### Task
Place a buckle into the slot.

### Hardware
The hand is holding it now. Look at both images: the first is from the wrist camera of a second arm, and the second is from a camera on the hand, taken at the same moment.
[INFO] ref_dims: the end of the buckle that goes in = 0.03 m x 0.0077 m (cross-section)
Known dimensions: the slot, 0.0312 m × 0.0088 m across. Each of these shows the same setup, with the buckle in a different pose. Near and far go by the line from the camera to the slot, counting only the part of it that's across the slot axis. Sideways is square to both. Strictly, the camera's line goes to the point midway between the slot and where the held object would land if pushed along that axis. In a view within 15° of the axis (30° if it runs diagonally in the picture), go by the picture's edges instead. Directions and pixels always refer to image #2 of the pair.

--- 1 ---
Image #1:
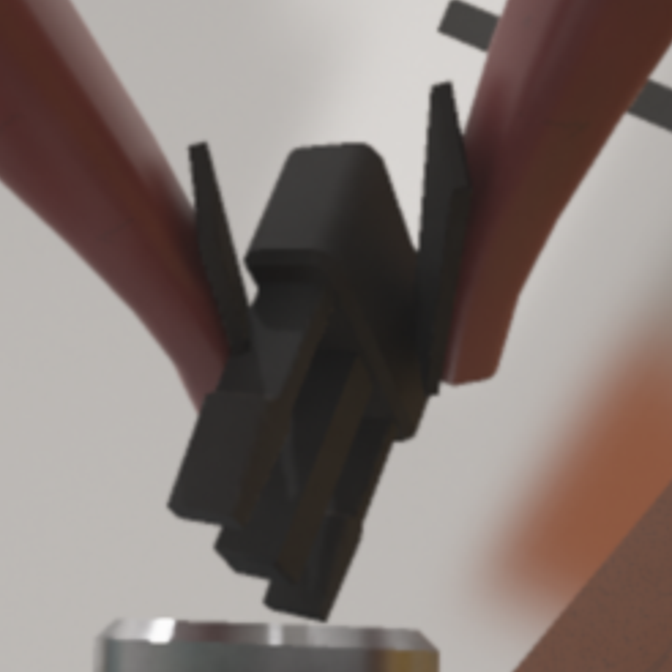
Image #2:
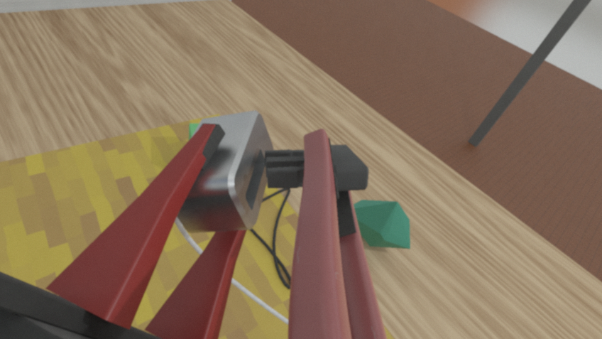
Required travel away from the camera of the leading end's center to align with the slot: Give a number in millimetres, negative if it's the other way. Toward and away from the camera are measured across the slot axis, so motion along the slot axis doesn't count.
3.3

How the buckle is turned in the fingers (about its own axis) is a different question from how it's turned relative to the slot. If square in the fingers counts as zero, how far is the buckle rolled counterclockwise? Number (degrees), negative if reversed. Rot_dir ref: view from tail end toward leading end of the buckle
-16

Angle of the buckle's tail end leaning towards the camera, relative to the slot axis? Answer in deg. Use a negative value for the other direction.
-22

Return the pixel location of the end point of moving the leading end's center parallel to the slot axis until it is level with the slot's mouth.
(252, 169)

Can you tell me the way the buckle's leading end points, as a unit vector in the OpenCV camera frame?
[-0.99, 0.03, -0.11]

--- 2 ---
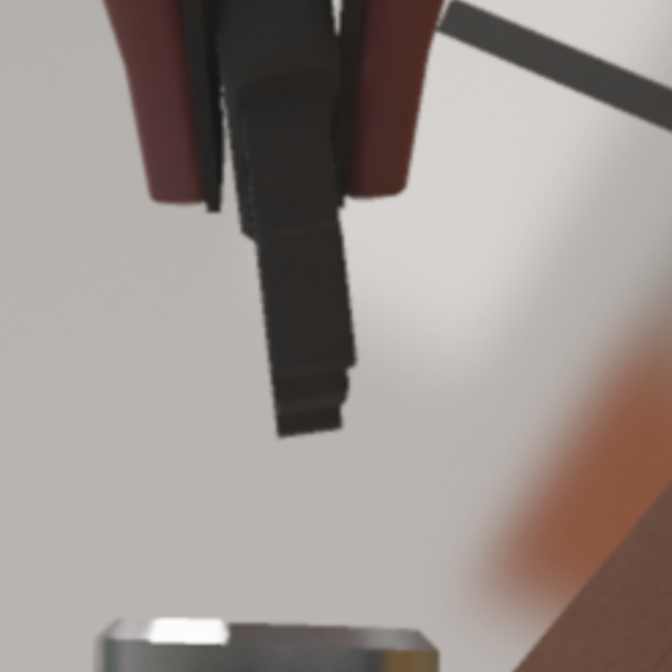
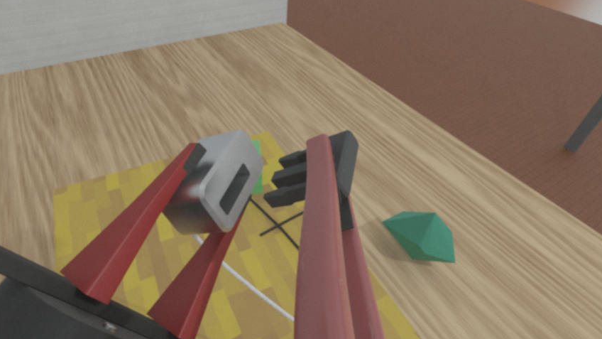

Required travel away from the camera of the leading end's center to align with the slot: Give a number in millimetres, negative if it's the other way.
-0.5

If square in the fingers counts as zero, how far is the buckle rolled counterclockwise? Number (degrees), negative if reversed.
0

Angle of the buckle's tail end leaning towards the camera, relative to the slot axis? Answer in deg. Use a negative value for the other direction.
6

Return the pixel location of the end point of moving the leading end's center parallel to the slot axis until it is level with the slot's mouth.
(236, 187)

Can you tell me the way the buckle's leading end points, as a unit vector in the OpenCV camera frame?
[-0.80, 0.27, 0.53]

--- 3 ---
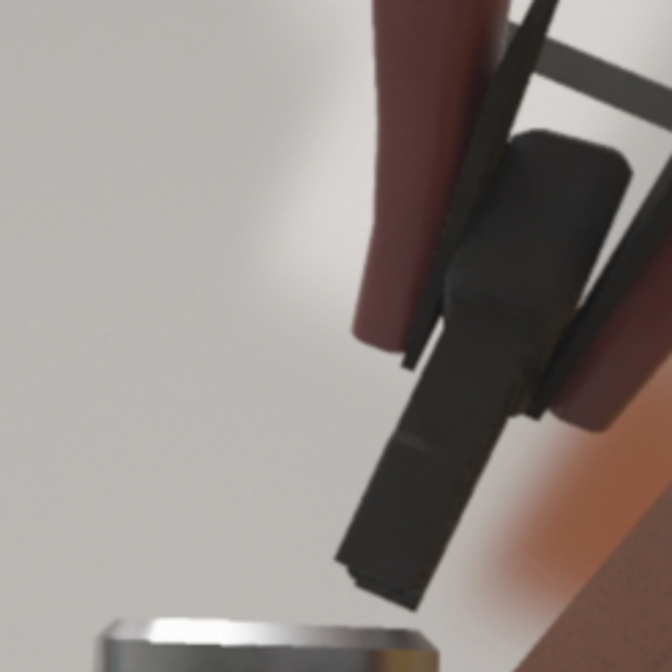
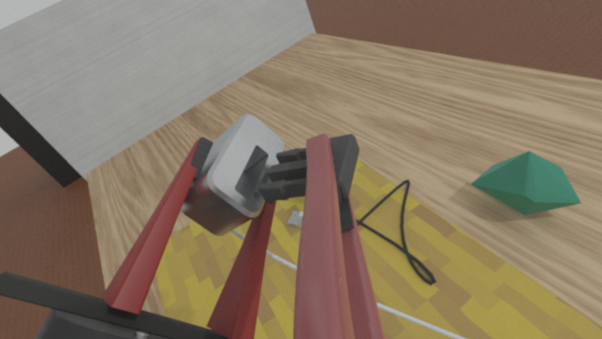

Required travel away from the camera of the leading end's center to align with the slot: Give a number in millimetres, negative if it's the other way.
-3.8

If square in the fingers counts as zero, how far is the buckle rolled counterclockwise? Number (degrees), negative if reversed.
-5

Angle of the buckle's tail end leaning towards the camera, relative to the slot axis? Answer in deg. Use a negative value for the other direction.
-9

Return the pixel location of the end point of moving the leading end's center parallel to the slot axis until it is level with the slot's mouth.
(265, 179)

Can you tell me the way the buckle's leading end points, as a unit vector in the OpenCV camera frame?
[-0.88, 0.16, 0.45]
